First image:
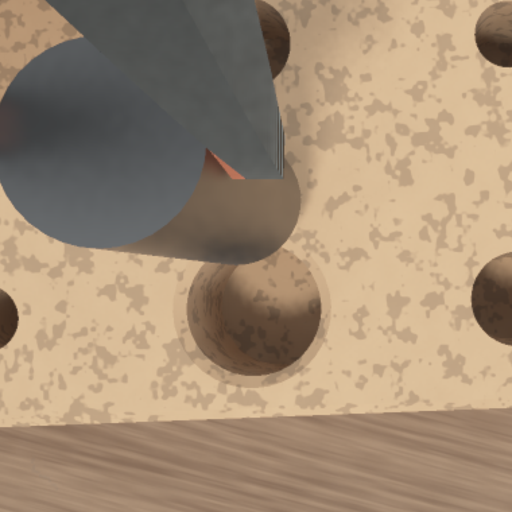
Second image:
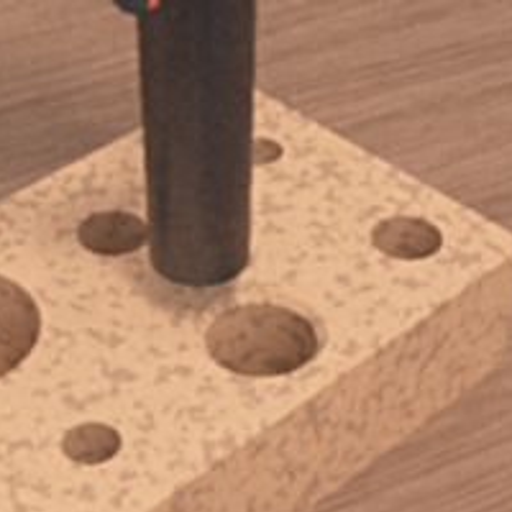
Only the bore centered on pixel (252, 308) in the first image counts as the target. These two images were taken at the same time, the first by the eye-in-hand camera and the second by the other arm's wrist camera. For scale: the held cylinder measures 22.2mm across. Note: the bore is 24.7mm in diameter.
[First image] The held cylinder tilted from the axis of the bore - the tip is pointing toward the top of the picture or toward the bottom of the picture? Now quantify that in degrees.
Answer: 0°
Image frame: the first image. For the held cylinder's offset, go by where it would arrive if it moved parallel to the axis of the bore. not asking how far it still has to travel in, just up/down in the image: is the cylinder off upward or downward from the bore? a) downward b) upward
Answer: b
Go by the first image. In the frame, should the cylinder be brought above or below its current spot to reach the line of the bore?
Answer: Below
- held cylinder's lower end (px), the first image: x=236, y=200
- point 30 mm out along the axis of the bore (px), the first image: x=216, y=312
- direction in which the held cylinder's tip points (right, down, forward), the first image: [-0.01, 0.02, 1.00]
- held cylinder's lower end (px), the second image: x=199, y=254
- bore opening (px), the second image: x=261, y=332
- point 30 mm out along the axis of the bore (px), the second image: x=265, y=213
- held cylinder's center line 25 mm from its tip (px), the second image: x=198, y=151
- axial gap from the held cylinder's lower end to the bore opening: 0.0101 m
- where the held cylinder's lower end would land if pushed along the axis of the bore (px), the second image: x=200, y=292
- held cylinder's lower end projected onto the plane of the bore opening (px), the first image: x=247, y=205
